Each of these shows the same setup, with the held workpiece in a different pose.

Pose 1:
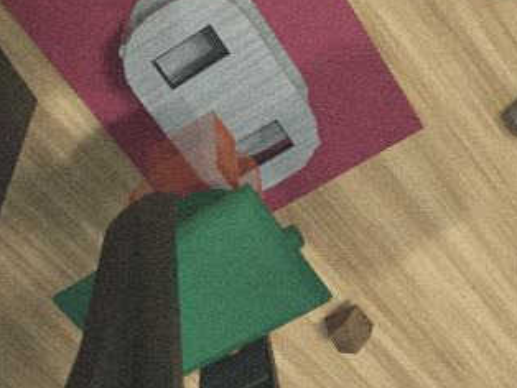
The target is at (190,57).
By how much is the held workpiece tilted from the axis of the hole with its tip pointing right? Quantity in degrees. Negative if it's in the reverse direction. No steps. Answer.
0
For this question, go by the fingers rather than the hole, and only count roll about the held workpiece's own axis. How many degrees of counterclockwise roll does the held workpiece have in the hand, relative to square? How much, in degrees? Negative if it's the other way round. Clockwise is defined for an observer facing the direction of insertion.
0
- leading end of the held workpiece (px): (191,143)
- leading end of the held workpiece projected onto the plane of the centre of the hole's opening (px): (190,57)
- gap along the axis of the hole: 52.9 mm

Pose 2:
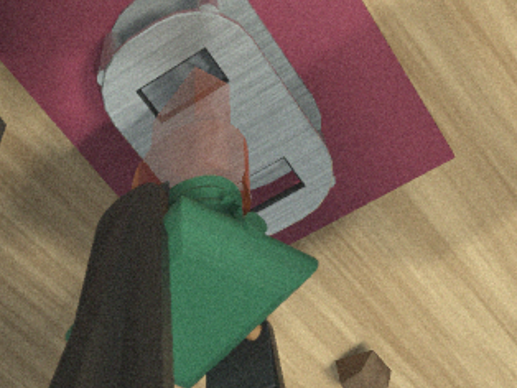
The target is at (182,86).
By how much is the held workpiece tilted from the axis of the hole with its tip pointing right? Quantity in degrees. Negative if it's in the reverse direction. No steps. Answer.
1
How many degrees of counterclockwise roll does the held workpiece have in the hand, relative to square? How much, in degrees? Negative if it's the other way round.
23
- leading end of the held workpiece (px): (190,102)
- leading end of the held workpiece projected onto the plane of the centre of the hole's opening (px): (190,80)
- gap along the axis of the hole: 11.0 mm

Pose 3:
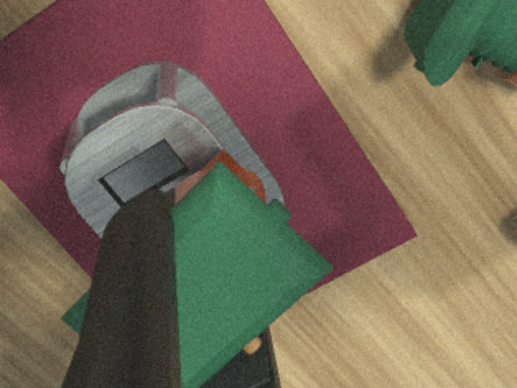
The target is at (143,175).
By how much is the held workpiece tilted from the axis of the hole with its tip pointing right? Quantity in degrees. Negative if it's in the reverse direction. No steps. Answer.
4
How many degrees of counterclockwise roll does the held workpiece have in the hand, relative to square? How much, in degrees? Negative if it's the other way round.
12
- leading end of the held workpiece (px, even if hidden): (209,186)
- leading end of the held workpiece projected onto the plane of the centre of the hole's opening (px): (209,177)
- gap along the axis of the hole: 4.6 mm

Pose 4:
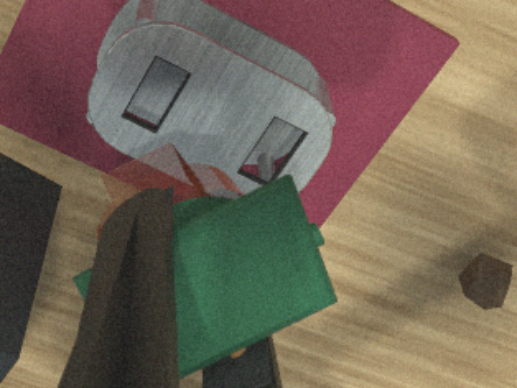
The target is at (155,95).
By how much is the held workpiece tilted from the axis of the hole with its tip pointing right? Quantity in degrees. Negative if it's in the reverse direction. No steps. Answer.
-14
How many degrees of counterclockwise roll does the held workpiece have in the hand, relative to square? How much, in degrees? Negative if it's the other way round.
-14
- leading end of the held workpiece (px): (142,174)
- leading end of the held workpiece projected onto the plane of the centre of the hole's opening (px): (149,115)
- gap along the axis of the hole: 30.3 mm

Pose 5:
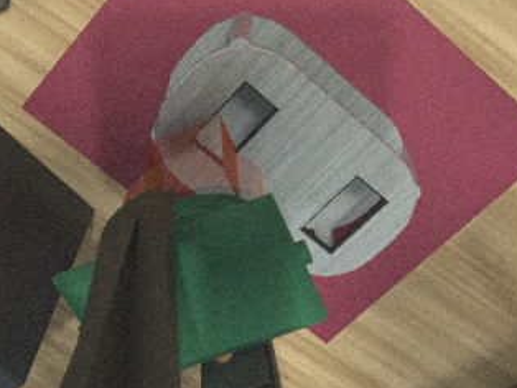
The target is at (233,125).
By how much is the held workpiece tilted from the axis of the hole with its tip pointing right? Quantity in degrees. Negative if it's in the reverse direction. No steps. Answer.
-6
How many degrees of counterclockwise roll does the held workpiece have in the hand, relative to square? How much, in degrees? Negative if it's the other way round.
-10
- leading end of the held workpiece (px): (191,143)
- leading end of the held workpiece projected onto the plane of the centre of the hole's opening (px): (192,137)
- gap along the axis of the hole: 3.4 mm

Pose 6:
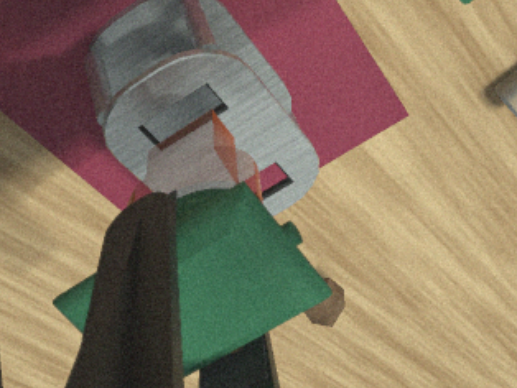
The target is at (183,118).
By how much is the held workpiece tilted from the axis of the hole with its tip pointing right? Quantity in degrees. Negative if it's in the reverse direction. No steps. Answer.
8
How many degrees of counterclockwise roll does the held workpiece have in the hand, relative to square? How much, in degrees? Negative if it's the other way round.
2
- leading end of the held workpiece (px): (190,142)
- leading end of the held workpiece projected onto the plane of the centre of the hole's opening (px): (183,118)
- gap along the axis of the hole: 8.6 mm

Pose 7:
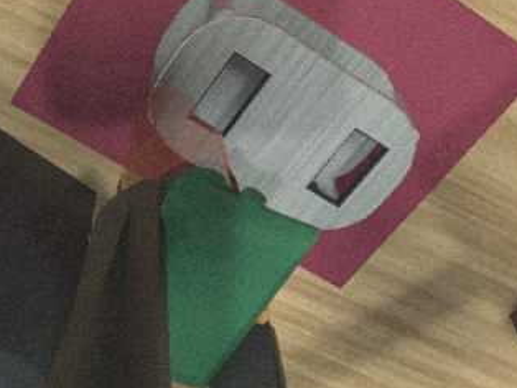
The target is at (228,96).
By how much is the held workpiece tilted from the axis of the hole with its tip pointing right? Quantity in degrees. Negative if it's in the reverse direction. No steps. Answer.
-8
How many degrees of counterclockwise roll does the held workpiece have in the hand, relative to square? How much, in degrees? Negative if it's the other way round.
27
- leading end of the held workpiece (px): (157,119)
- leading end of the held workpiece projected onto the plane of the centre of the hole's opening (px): (158,105)
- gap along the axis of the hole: 7.5 mm

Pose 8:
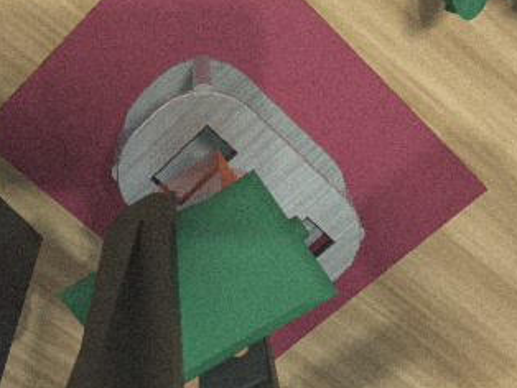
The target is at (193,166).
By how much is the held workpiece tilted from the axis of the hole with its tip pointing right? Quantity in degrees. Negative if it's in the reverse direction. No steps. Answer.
0
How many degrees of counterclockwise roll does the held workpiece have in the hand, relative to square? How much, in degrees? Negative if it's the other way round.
0
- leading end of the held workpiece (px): (195,182)
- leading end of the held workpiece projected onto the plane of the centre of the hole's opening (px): (195,172)
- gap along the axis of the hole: 5.6 mm
